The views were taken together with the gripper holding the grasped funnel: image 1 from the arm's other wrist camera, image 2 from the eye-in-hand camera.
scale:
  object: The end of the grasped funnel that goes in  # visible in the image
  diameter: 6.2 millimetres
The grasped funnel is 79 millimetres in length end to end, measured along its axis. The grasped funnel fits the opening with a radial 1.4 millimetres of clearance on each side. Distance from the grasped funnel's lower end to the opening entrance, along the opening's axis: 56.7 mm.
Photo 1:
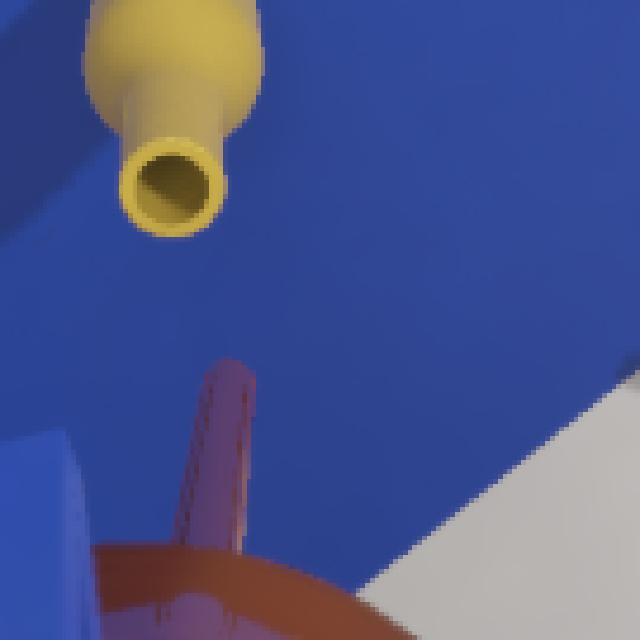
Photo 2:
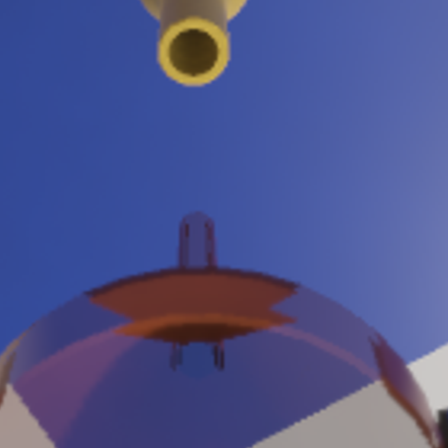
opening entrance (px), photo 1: x=171, y=189
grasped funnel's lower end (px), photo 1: x=229, y=382
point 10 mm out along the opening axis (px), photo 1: x=171, y=220
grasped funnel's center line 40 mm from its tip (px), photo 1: x=195, y=618
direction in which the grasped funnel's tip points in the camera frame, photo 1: [0.04, -0.33, 0.94]
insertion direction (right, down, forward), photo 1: [-0.04, -0.31, 0.95]
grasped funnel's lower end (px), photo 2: x=197, y=228
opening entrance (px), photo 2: x=193, y=52
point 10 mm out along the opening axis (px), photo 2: x=193, y=72
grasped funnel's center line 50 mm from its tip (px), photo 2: x=198, y=403
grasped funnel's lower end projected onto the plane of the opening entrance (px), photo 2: x=196, y=83
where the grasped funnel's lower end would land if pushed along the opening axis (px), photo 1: x=219, y=175
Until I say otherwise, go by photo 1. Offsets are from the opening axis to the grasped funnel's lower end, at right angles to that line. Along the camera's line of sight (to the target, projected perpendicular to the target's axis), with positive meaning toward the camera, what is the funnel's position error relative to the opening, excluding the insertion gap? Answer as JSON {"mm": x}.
{"mm": 2}
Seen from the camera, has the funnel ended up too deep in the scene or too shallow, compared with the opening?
Too shallow
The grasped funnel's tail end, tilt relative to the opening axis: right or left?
left
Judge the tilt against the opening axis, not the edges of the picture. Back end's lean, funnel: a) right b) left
b
